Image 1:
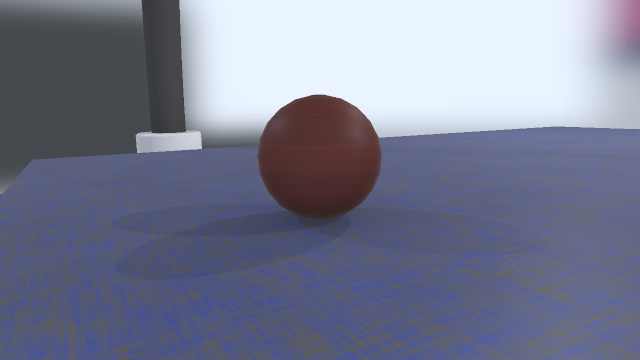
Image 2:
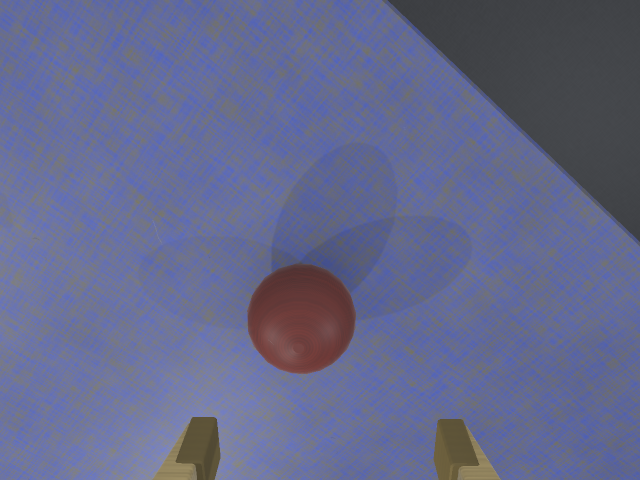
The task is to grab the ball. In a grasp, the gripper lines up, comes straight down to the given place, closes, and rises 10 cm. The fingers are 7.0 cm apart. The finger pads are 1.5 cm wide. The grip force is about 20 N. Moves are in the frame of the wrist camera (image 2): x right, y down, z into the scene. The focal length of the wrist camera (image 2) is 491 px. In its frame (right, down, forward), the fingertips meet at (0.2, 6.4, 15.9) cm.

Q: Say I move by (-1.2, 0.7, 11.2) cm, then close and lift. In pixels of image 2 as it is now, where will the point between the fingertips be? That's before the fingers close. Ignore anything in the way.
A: (301, 368)

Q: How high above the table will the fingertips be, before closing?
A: 3.7 cm

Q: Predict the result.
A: It slips out as the fingers close.
